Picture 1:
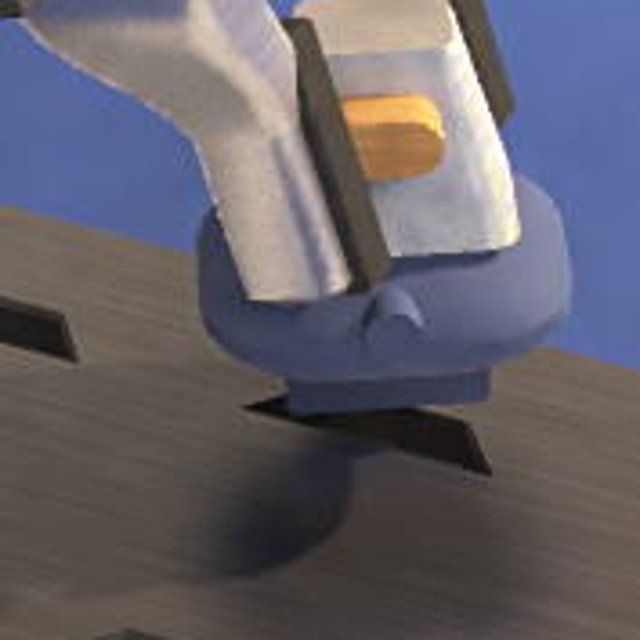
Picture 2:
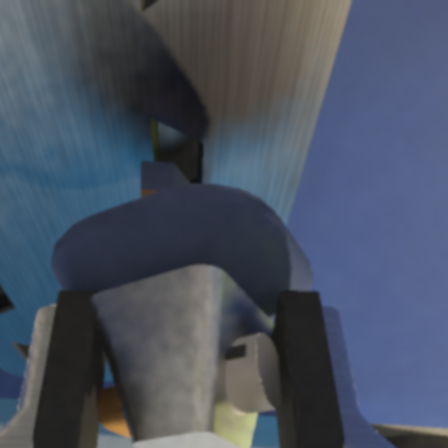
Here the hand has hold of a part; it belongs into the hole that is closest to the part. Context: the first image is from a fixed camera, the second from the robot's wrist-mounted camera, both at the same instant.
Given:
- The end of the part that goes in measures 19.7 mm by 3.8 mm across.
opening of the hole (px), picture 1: (380, 422)
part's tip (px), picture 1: (387, 398)
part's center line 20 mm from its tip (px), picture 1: (381, 221)
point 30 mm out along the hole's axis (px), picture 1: (387, 161)
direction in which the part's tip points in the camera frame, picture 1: [0.02, 0.86, 0.52]
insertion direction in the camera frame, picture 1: [-0.03, 0.83, 0.55]
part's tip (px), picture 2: (183, 191)
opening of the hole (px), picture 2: (179, 175)
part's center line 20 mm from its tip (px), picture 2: (187, 305)
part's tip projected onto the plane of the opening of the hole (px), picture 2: (183, 177)
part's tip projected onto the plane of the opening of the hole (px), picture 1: (387, 419)

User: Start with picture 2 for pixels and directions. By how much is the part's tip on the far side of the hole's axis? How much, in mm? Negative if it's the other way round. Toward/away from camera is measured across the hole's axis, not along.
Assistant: 0

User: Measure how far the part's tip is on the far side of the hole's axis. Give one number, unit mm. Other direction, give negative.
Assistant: 0

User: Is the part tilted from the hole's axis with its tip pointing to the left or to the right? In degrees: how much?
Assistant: 1° left

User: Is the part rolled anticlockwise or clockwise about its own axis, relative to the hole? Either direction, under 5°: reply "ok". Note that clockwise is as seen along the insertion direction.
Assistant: anticlockwise

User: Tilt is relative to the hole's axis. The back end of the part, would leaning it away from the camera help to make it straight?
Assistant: Yes

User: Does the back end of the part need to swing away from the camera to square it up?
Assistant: Yes
